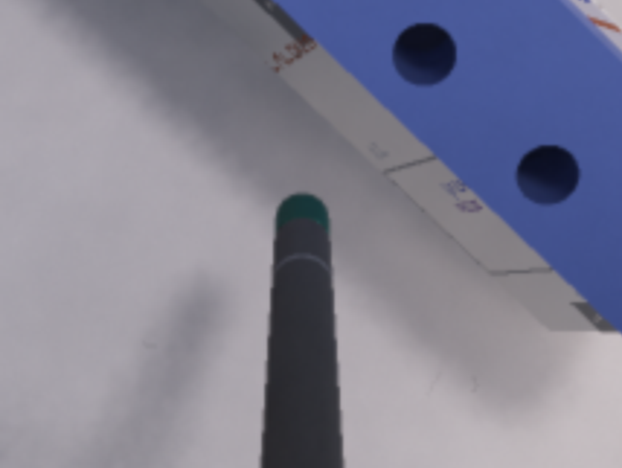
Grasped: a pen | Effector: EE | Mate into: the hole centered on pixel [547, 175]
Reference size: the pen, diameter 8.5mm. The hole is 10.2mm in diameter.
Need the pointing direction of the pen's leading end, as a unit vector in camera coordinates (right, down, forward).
[0.00, -0.33, 0.95]
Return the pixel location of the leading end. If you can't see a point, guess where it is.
(302, 216)
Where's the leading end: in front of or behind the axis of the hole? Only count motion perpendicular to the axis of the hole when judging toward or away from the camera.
Behind
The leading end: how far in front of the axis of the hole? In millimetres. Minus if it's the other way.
-0.9
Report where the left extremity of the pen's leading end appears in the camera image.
(281, 218)
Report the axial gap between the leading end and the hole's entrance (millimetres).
11.1 mm
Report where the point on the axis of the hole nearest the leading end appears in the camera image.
(555, 195)
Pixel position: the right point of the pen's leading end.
(322, 215)
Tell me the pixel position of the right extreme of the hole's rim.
(579, 173)
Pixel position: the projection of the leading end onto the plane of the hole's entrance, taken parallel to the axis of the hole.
(306, 195)
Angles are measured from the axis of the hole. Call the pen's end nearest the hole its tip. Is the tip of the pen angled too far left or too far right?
Too far left
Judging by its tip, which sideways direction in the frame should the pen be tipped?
Right
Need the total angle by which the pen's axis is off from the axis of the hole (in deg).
4°
